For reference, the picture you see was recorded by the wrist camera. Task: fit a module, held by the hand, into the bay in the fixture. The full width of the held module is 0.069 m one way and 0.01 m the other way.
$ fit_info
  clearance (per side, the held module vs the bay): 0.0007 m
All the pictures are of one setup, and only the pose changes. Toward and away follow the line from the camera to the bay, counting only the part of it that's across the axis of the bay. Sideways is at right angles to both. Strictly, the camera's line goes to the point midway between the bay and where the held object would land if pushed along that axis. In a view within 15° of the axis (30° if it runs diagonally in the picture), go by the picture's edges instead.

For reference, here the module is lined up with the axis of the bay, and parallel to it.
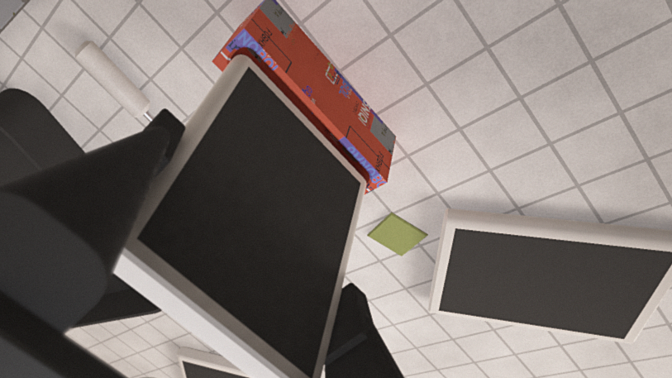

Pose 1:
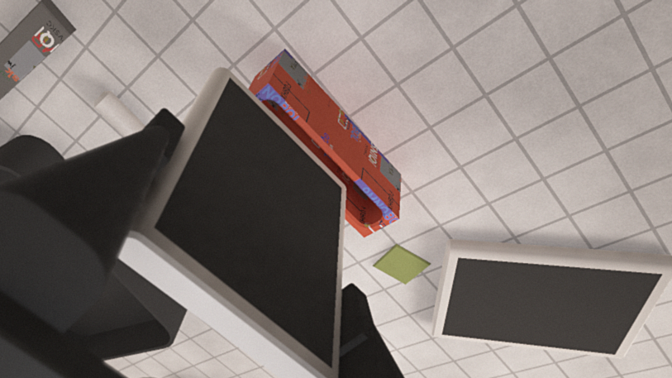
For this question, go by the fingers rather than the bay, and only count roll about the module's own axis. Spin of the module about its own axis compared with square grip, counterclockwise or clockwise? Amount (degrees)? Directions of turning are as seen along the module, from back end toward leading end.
0 degrees

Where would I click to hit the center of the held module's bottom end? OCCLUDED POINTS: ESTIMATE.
(280, 137)

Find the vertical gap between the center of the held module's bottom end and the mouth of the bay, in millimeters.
5 mm

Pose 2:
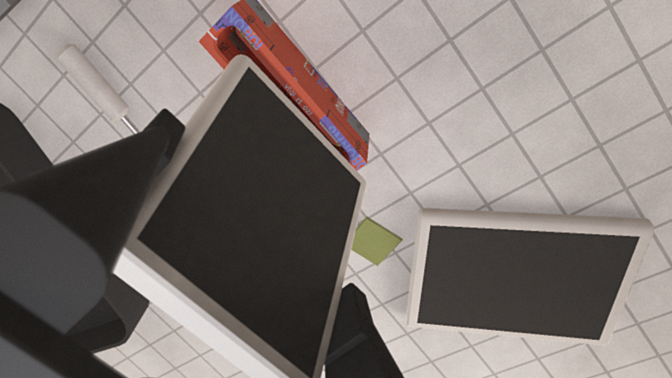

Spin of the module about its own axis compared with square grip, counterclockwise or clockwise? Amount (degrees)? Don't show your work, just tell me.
0 degrees

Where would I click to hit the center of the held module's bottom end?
(301, 127)

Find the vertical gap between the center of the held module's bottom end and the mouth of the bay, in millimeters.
12 mm

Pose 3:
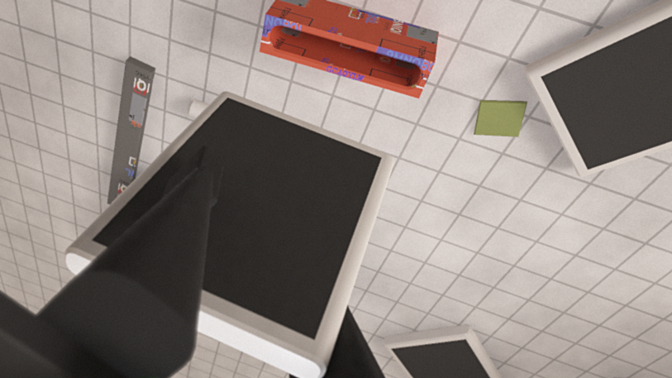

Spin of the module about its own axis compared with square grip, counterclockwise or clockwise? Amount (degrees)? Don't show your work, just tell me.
counterclockwise, 32 degrees

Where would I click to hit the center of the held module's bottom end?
(303, 132)

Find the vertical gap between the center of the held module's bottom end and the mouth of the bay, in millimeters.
64 mm
